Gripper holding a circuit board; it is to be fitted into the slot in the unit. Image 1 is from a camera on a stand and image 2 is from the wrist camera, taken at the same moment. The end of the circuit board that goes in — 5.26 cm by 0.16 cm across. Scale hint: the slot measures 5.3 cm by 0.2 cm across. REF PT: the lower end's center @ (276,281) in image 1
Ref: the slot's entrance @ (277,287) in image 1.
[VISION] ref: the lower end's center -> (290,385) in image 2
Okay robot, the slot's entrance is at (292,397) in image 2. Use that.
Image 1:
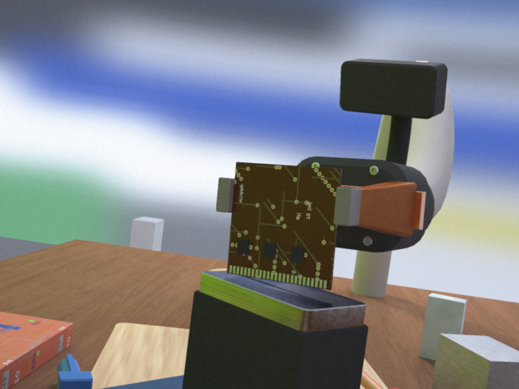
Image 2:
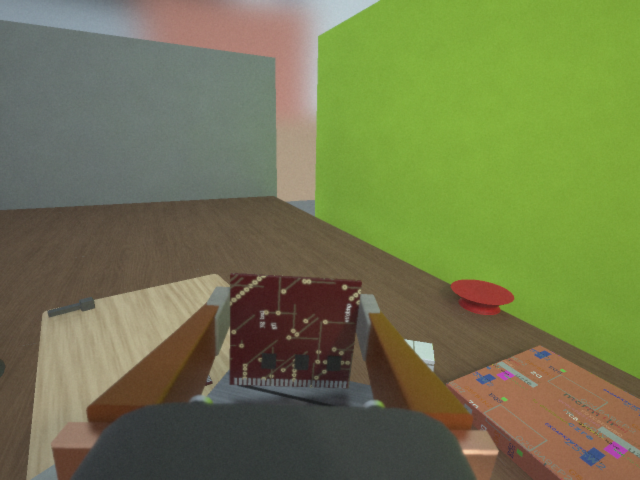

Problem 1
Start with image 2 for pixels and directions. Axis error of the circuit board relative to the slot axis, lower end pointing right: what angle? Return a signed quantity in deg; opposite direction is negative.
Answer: -3

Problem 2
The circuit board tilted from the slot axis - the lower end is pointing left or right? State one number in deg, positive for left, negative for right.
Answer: 3

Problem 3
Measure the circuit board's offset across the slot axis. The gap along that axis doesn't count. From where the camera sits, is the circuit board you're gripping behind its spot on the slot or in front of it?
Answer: Behind

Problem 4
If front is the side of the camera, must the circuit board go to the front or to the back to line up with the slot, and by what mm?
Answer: To the front, 3.2 mm.

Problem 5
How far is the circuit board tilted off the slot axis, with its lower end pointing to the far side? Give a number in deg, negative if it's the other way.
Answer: 1

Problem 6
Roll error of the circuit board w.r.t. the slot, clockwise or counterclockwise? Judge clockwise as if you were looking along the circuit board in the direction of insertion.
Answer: Counterclockwise

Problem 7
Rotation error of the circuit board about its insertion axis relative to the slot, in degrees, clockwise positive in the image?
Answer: -19
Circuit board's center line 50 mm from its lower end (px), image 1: (286,170)
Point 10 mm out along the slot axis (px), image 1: (279,265)
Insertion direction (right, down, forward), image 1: [-0.13, 0.99, 0.05]
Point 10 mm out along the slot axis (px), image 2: (292,377)
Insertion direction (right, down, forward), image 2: [-0.03, 0.96, 0.27]
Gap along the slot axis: 3.3 mm
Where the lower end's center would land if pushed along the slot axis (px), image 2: (290,391)
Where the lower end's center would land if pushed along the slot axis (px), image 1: (276,288)
